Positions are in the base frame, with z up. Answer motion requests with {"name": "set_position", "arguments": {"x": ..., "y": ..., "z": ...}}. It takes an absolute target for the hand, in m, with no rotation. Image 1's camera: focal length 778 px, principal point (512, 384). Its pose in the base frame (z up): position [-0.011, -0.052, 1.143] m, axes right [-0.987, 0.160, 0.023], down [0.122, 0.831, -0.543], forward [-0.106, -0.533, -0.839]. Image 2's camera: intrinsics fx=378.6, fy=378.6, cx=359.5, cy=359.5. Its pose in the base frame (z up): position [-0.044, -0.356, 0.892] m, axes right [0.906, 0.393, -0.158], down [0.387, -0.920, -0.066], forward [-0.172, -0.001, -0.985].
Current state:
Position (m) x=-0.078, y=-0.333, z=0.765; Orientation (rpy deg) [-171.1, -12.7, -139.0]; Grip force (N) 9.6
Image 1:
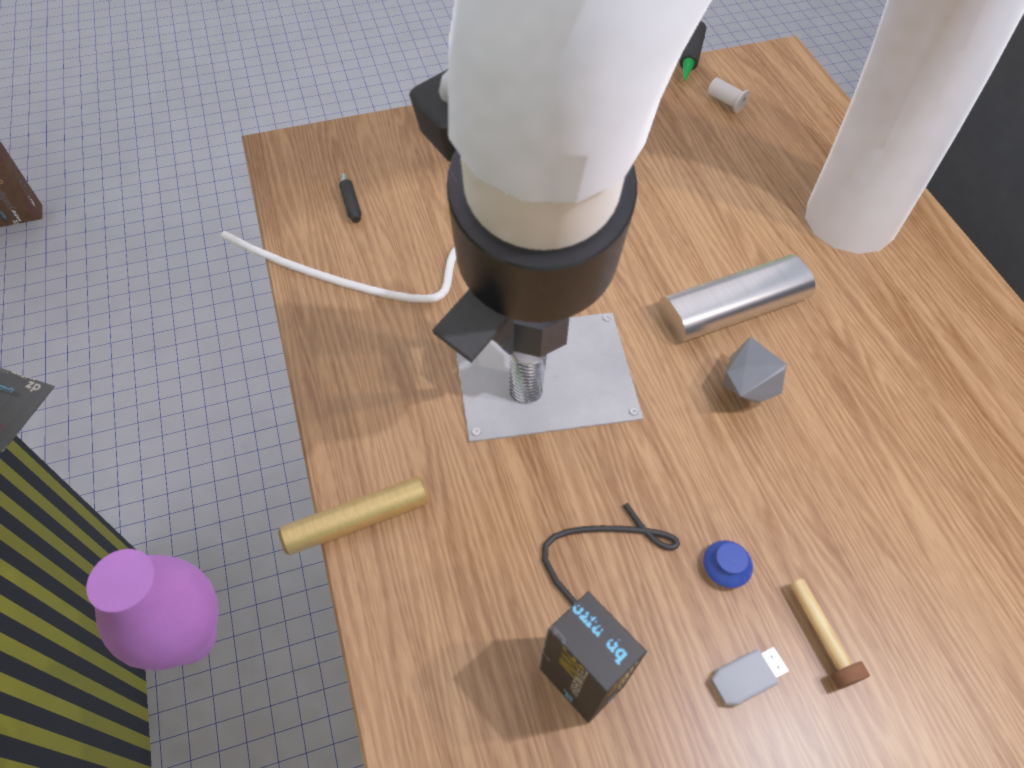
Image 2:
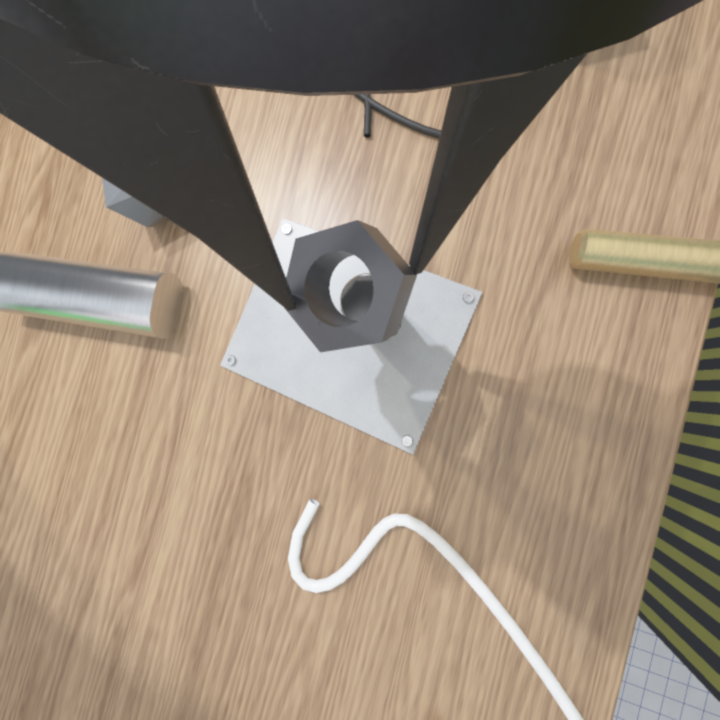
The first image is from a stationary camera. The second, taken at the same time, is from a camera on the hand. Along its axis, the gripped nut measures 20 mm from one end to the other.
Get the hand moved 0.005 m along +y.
{"name": "set_position", "arguments": {"x": -0.078, "y": -0.328, "z": 0.765}}
